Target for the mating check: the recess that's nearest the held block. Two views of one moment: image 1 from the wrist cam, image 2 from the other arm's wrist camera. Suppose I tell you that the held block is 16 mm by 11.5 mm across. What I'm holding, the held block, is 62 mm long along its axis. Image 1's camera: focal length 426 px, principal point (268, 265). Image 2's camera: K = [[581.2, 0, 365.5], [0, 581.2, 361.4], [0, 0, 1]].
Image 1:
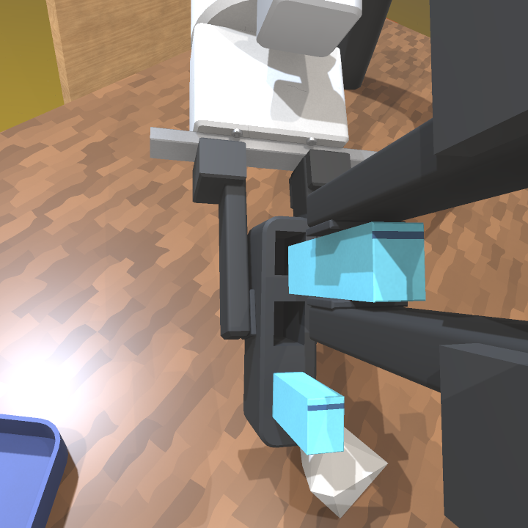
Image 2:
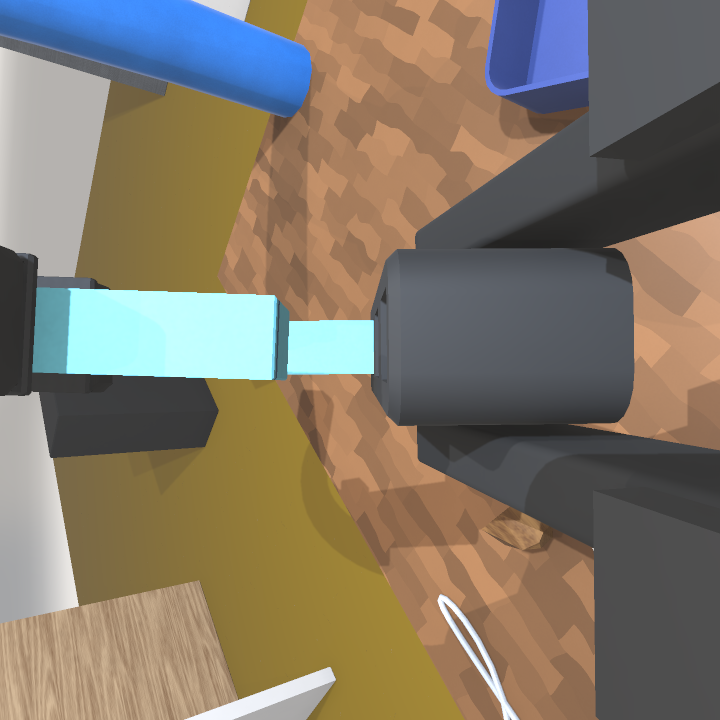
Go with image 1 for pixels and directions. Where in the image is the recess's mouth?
(290, 253)

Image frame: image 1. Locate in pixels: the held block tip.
(304, 269)

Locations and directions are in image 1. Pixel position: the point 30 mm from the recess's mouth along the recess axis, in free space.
(321, 247)

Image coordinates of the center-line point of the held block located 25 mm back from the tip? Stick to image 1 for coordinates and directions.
(331, 267)

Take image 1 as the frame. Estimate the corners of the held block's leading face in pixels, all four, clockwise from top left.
(287, 246), (319, 246), (320, 292), (288, 293)

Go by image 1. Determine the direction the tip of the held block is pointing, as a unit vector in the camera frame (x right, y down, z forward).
[-0.23, 0.04, 0.97]

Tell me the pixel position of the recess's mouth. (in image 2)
(383, 337)

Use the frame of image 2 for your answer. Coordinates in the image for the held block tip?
(282, 341)

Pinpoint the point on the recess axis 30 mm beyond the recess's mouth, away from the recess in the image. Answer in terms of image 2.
(166, 339)

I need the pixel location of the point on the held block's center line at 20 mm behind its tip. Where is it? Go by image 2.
(148, 337)

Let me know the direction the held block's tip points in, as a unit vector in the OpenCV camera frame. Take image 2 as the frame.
[1.00, 0.03, 0.02]

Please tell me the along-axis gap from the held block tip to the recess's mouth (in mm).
15

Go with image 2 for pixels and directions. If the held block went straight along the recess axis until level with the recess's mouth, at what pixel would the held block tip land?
(381, 340)

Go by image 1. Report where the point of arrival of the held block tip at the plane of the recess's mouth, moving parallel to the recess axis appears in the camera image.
(290, 270)

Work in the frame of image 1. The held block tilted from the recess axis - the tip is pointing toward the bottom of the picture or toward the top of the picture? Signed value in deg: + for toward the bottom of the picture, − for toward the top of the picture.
0

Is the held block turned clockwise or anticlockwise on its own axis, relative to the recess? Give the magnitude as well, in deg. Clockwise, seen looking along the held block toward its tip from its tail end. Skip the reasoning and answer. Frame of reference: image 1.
2 degrees anticlockwise

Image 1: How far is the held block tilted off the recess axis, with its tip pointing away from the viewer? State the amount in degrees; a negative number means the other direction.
2

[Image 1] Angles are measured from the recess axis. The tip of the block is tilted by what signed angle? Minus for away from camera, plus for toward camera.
-2°

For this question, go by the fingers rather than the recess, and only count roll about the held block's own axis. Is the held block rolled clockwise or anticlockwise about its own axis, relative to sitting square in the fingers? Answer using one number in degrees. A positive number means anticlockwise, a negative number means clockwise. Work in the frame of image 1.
0

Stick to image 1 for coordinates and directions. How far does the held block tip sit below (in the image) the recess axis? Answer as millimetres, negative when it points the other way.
7
